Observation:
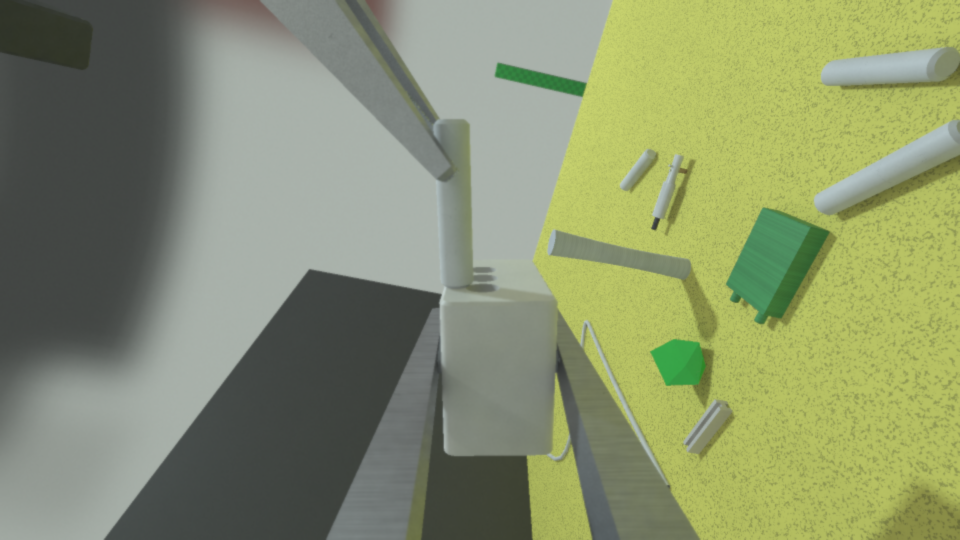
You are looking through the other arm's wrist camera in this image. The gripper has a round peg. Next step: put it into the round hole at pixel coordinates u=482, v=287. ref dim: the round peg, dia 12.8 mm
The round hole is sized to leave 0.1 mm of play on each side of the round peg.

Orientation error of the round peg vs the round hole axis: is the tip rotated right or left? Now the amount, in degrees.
1 degree right
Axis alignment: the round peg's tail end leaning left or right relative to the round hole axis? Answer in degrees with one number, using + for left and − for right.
1
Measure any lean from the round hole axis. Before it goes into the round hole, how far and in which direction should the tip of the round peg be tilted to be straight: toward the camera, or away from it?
4° toward the camera
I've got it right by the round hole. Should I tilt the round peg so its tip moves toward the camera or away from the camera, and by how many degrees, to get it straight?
Tip toward the camera, 4°
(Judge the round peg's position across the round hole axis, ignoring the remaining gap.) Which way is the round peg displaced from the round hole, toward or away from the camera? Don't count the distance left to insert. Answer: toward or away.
away
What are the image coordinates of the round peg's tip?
[457, 285]
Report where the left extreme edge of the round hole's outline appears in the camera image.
[466, 288]
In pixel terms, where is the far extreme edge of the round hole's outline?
[482, 283]
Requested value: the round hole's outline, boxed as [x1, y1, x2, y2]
[466, 283, 499, 292]
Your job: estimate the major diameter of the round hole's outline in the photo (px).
33
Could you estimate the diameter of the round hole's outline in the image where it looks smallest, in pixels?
9
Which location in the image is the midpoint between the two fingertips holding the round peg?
[457, 176]
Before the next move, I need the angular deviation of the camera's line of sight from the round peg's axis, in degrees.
72
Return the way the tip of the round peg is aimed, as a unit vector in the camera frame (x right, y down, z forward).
[0.02, 0.96, 0.28]
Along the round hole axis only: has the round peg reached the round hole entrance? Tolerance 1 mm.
yes
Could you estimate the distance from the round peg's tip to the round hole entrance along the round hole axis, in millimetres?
0.5
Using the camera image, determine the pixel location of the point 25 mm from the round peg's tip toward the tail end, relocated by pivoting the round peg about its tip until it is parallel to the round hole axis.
[455, 221]
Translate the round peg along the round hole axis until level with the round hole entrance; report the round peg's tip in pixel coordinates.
[457, 286]
